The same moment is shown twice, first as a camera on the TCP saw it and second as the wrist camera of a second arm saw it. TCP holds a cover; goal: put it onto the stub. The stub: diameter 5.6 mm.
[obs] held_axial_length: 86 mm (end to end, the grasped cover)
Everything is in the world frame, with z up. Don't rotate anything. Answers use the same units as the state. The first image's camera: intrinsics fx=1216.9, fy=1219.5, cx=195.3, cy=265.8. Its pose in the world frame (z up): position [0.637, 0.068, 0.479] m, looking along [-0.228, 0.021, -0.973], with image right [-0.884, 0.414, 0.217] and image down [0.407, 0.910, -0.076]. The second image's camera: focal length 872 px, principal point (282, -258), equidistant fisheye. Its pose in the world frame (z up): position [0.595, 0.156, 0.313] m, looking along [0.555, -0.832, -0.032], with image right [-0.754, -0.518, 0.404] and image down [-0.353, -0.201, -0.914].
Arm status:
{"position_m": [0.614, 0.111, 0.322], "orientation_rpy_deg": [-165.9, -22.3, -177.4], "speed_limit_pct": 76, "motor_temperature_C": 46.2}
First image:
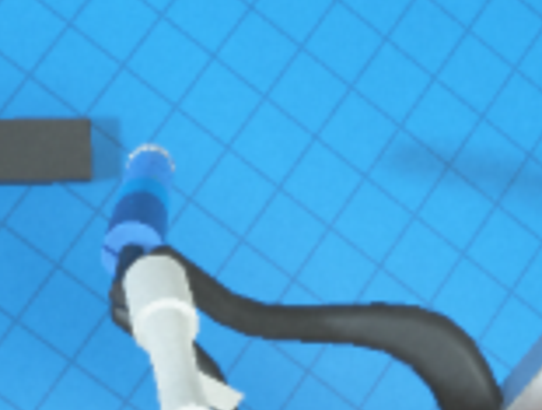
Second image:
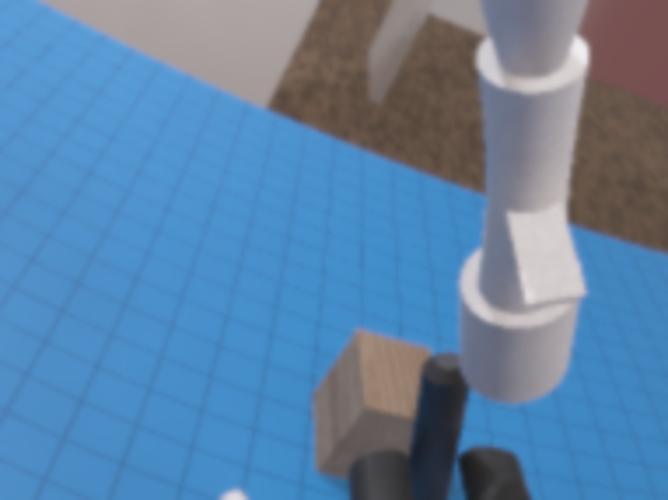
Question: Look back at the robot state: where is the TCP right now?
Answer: [0.614, 0.111, 0.322]
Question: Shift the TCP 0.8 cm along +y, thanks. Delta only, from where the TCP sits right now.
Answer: [0.000, 0.008, 0.000]
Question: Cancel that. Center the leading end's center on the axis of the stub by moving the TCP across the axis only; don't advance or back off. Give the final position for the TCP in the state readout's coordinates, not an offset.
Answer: [0.620, 0.112, 0.320]
